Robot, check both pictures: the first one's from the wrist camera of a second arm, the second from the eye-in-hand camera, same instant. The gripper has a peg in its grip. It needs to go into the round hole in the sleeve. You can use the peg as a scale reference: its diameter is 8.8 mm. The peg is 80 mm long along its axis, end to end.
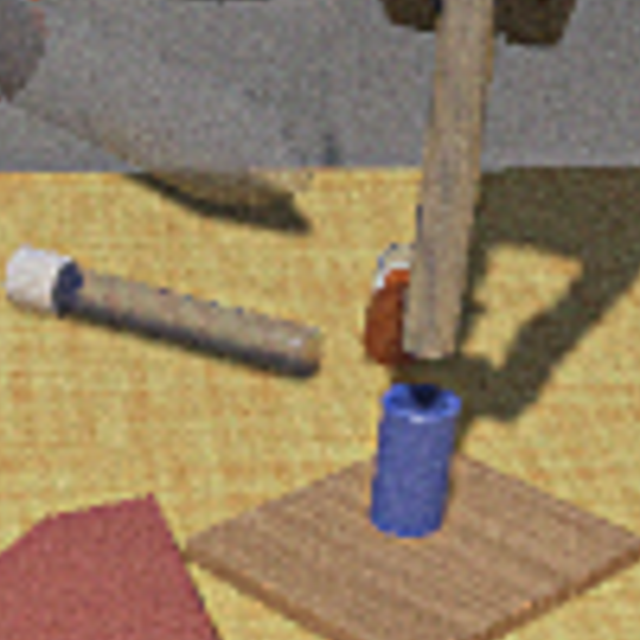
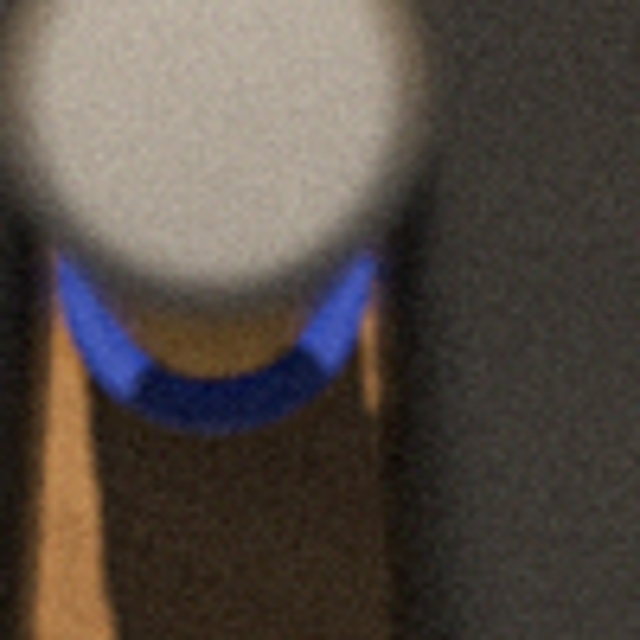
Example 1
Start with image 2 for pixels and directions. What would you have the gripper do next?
It's lined up and straight, so slide it straight in.
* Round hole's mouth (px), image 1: [421, 399]
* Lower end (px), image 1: [427, 350]
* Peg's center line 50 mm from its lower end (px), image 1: [467, 34]
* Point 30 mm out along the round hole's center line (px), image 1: [443, 224]
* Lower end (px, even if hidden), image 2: [213, 257]
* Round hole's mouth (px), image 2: [214, 265]
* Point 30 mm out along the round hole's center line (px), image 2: [215, 229]
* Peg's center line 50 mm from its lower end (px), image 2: [213, 180]
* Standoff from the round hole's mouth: 8.8 mm
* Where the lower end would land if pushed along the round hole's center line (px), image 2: [213, 266]
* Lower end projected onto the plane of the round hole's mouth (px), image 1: [421, 399]
